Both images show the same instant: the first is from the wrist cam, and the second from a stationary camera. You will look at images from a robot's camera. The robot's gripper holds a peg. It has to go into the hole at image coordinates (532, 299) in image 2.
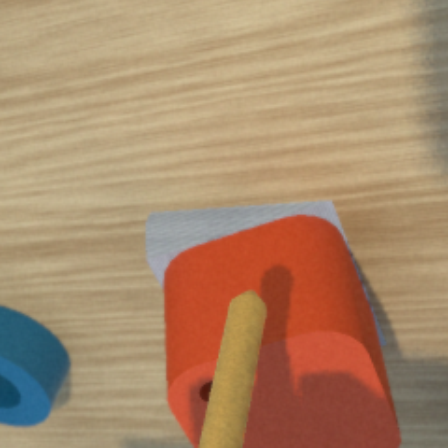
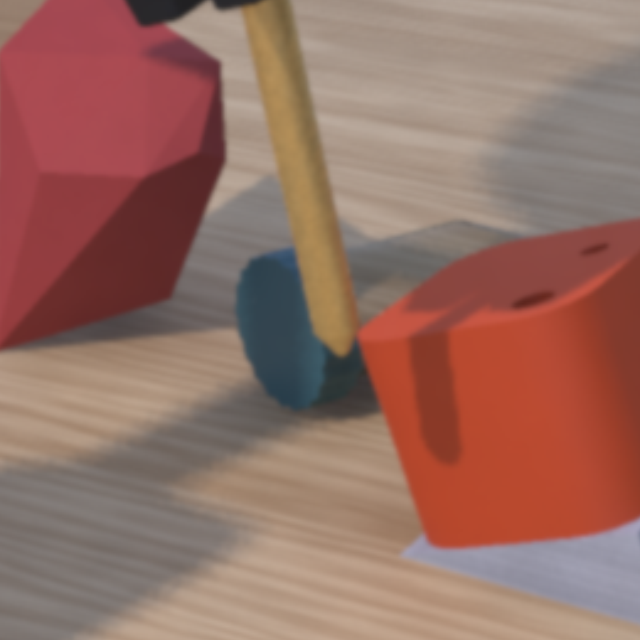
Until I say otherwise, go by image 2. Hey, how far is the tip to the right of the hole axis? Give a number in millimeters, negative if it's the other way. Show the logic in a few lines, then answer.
Tip at (343, 352), hole at (532, 299)
Gap along the axis ≈ 4.5 mm
Pushed straight in, it lands at (353, 382)
Its miss has a component of 196.4 px to the left
Scale that way ≈ 7.02 px/mm
Offset = 196.4 / 7.02 = 28.0 mm
Final answer: -28.0
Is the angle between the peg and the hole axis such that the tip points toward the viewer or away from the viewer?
away
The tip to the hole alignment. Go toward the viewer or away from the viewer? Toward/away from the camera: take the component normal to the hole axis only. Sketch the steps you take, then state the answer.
Image 2: tip at (343, 352), hole at (532, 299)
Image 1: tip at (250, 293), hole at (216, 392)
Let g be the gap along the axis, d the offset away from image 2's camera, and s the offset to the right in image 2
s ≈ -28.0 mm
In image 2 it looks 0.8 mm out along the axis: 0.97 g + 0.24 d + 0.01 s = 0.8
In image 1 it looks 7.3 mm across the axis (right is positive): 0.78 d - 0.63 s = 7.3
Solving: g = 4.4 mm, d = -13.3 mm
Final answer: away
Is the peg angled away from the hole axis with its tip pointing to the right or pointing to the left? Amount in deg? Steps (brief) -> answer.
Tip at (343, 352)
30 mm back along its center line: (298, 150)
If it were straight, that would be at (272, 147)
The difference has a component of 25.2 px to the right
At about 7.52 px/mm, that's 25.2 / 7.52 = 3.4 mm
Its back end leans asin(3.4 / 30) = 7° that way, so its tip points to the left
Final answer: 7° left
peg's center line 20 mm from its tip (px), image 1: (234, 376)
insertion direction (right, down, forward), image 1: [-0.05, -0.70, 0.71]
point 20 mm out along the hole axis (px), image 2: (492, 170)
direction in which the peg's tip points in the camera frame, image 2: [0.15, 0.88, 0.45]
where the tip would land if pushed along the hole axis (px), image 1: (249, 276)
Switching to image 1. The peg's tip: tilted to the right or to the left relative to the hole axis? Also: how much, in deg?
12° right
